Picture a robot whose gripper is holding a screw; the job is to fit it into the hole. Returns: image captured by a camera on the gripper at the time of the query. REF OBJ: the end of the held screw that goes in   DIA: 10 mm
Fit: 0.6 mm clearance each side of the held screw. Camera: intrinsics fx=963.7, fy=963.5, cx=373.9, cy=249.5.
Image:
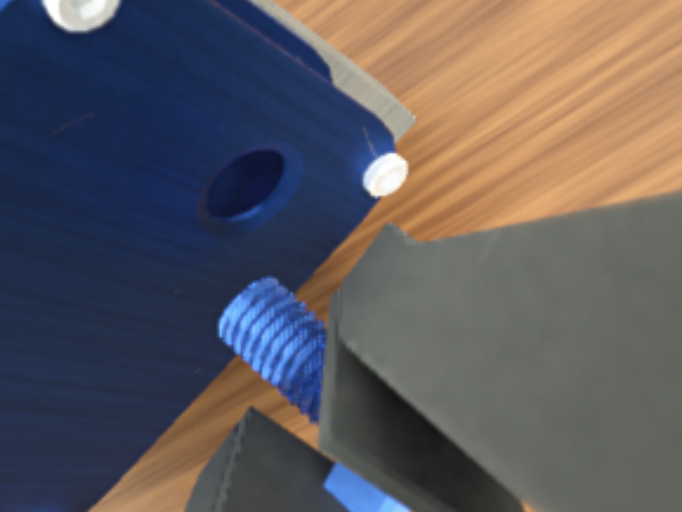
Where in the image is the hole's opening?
(251,190)
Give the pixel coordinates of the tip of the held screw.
(247,307)
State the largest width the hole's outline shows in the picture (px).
94
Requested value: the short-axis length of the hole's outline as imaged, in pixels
55
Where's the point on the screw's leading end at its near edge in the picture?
(237,294)
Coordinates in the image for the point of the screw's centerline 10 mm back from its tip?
(305,360)
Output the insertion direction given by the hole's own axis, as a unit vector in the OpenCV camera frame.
[-0.57, -0.67, 0.48]
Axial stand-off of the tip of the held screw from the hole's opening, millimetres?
7.6 mm
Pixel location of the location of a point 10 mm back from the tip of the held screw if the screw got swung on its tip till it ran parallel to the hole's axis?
(290,367)
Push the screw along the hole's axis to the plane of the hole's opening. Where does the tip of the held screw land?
(216,265)
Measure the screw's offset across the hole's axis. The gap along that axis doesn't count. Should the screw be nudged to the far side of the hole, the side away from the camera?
No
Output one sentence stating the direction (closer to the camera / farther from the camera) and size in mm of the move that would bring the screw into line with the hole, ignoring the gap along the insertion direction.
Move it 8.4 mm closer to the camera.
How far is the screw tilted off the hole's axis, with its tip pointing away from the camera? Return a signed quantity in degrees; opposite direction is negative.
-8
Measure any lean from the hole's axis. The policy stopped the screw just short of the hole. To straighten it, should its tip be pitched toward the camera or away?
Its tip should be pitched away from the camera.
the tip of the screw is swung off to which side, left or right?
left
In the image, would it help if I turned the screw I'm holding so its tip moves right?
Yes
